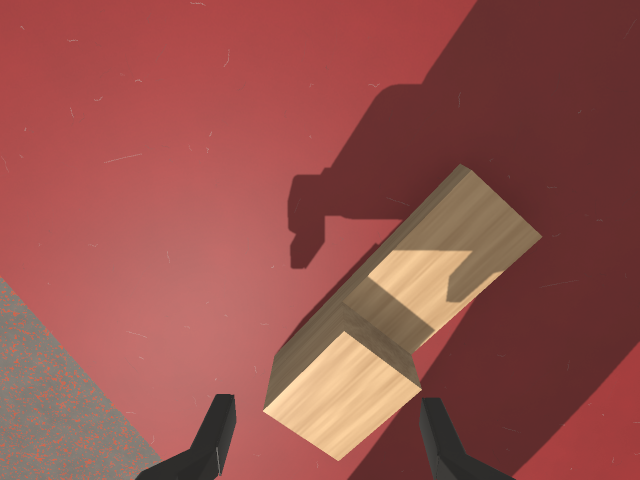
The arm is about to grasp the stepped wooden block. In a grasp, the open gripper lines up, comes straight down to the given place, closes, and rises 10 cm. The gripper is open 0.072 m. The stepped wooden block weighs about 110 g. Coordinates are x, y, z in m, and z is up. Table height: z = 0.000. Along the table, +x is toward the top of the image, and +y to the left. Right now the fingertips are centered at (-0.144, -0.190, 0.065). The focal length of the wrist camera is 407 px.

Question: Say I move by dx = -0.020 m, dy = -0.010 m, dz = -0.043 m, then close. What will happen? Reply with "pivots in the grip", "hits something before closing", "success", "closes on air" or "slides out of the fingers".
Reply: hits something before closing
